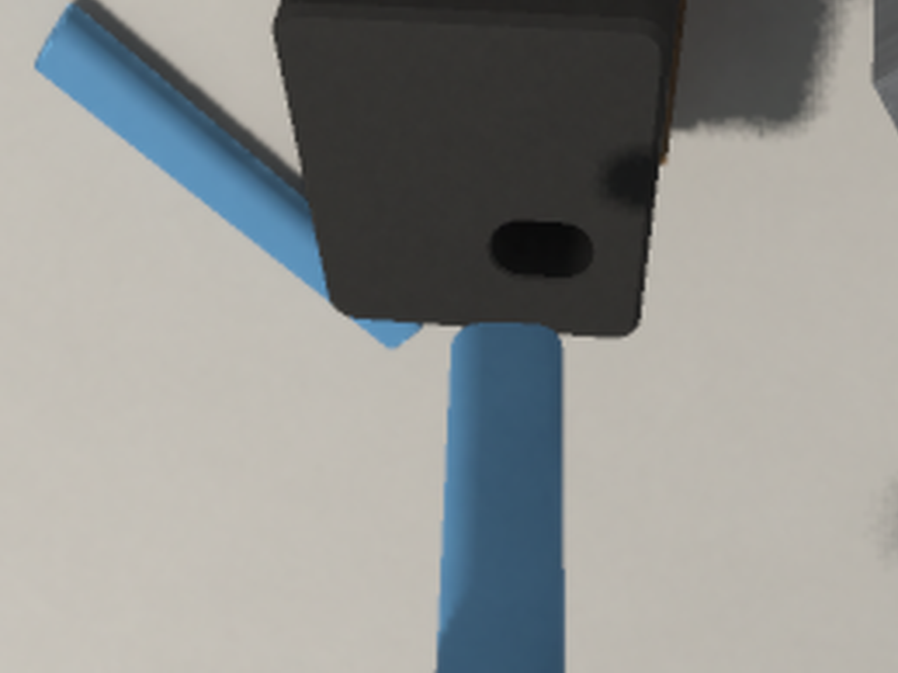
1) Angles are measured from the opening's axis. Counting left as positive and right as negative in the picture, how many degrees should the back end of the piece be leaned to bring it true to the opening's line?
7°

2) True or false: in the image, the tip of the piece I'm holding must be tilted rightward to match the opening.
True

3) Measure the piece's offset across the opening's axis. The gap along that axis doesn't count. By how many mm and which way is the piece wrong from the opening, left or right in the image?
2.4 mm left

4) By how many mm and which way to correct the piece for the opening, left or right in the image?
2.4 mm right

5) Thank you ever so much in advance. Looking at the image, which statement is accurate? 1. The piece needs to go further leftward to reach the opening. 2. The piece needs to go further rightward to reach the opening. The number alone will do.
2

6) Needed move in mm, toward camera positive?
-11.6 mm
